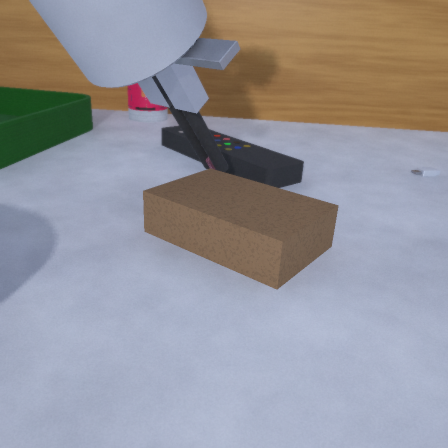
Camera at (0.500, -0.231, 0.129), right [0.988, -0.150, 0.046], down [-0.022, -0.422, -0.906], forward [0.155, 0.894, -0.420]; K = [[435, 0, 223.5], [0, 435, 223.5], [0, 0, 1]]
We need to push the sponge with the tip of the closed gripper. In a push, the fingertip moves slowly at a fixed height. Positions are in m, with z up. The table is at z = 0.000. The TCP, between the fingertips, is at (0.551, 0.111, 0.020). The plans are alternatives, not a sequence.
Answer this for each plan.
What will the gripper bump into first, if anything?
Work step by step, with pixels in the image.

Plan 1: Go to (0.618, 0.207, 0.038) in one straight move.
Path of the gripper's tip: (216, 167) to (269, 121)
Height above the table: 0.020 m to 0.038 m
Nothing is in the way.
Answer: Nothing

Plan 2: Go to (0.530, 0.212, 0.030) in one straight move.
Path of the gripper's tip: (216, 167) to (183, 127)
Height above the table: 0.020 m to 0.030 m
Nothing is in the way.
Answer: Nothing

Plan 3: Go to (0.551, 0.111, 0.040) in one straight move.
Path of the gripper's tip: (216, 167) to (217, 143)
Height above the table: 0.020 m to 0.040 m
Nothing is in the way.
Answer: Nothing
